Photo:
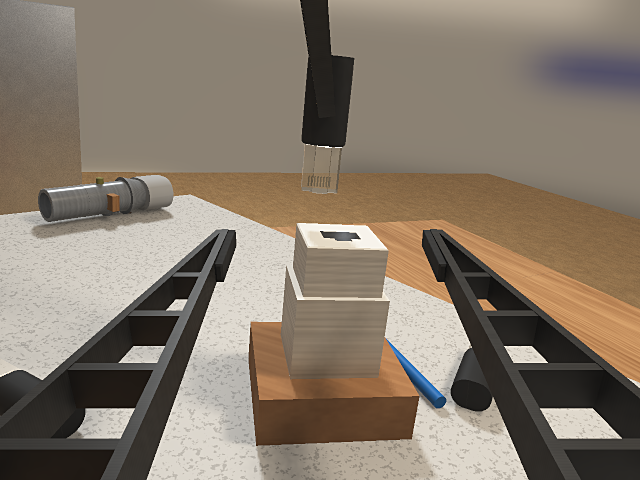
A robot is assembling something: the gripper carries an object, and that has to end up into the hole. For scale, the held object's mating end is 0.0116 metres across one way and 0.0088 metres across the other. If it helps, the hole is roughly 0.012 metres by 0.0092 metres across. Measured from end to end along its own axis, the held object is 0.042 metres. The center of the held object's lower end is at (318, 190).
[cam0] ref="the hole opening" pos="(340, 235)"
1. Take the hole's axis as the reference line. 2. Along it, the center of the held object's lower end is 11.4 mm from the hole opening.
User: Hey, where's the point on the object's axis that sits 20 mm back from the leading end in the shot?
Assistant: (324, 128)

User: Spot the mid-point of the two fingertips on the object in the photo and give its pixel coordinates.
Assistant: (324, 108)

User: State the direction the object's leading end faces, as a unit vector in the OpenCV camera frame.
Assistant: [-0.09, 0.95, 0.29]

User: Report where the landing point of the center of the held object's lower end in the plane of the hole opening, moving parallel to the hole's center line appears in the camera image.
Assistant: (315, 223)

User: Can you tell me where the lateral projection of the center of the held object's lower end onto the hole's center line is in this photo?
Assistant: (344, 200)

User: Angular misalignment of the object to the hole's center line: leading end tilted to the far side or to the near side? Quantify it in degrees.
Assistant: 1° to the near side

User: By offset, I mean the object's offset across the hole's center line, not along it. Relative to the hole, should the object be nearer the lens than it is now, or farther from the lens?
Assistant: Nearer

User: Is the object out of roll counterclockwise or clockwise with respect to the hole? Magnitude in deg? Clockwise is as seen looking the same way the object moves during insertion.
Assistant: 8° clockwise
